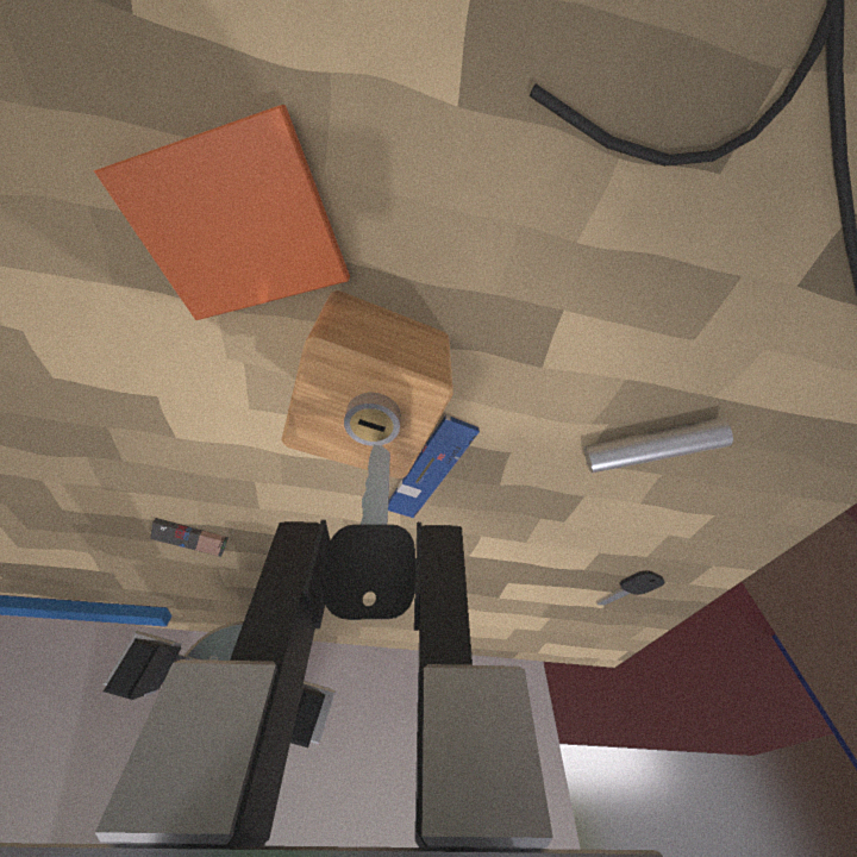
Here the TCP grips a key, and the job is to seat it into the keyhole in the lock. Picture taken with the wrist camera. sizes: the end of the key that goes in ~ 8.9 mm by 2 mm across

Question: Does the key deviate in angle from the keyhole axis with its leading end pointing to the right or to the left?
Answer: Left

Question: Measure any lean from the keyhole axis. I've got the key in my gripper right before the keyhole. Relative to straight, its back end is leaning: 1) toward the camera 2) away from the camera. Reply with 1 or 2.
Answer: 2

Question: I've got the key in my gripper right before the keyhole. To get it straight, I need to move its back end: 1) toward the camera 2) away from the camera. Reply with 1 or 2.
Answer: 1

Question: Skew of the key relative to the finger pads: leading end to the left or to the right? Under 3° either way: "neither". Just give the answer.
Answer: neither

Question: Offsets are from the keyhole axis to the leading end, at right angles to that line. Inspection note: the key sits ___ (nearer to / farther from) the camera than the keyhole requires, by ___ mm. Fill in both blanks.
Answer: Farther from, 7.3 mm

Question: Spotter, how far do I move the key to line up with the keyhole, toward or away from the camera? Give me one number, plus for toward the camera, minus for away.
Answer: +7.3 mm

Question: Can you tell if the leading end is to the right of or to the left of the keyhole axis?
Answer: Right

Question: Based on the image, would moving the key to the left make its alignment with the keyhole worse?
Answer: No

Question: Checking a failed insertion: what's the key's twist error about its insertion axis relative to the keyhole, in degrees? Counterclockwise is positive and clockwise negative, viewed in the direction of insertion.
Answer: 21°

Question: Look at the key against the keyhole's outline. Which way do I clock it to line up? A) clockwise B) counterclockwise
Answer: A
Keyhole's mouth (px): (371, 425)
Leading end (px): (377, 446)
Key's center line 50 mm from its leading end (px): (369, 601)
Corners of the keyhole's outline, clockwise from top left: (359, 418), (386, 427), (383, 432), (357, 424)
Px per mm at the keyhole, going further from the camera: 2.2
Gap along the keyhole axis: 2.1 mm
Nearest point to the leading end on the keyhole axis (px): (371, 429)
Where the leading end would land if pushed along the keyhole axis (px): (378, 442)
